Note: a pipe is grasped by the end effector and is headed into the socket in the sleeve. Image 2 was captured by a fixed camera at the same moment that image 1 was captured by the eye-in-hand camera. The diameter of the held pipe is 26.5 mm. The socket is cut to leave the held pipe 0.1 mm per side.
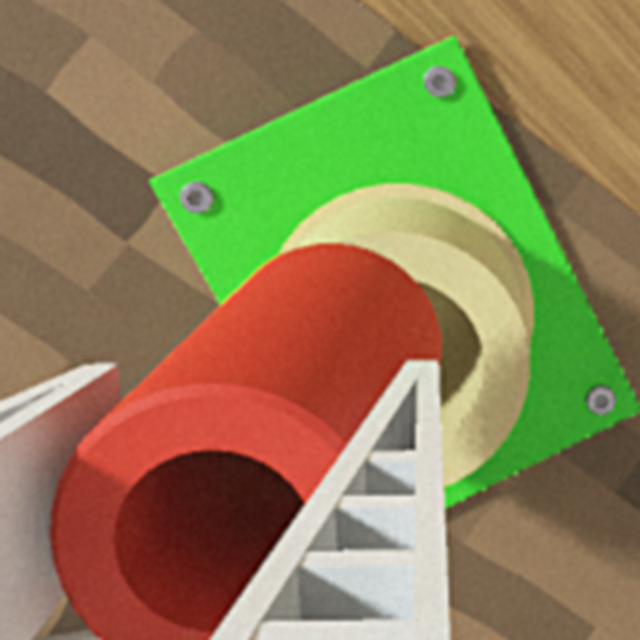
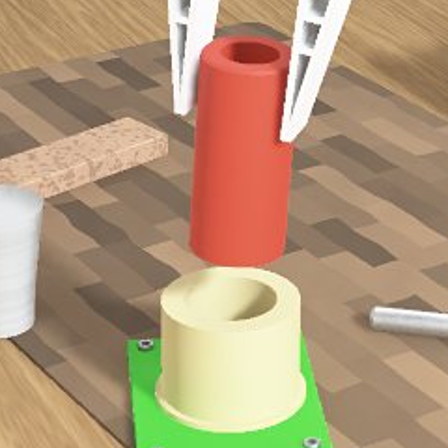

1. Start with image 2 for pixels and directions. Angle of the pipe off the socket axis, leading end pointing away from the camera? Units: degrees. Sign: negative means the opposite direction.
1.4
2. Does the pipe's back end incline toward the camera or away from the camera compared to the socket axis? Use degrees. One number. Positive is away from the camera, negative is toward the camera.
-1.4
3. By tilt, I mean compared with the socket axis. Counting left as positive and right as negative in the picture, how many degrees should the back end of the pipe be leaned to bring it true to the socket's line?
3.6°
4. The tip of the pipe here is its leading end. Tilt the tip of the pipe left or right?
Right
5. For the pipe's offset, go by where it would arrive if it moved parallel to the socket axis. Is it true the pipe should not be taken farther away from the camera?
No
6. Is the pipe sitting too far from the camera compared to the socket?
No
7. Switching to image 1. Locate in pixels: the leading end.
[334, 346]
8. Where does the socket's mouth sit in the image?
[390, 367]
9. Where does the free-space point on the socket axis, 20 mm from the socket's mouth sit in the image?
[381, 413]
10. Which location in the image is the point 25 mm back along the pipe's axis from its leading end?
[294, 412]
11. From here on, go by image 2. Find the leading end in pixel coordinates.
[236, 244]
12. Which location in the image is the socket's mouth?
[230, 298]
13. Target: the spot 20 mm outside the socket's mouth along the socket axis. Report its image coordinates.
[230, 235]
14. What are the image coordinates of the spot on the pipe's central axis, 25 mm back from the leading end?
[242, 162]
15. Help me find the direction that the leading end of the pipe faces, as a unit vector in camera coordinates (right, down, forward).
[-0.09, 0.93, 0.36]
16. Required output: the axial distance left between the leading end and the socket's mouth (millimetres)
22.5
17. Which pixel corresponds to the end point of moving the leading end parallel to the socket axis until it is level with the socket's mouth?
[236, 316]
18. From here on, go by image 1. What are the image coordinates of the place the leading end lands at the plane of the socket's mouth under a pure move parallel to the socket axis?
[349, 302]
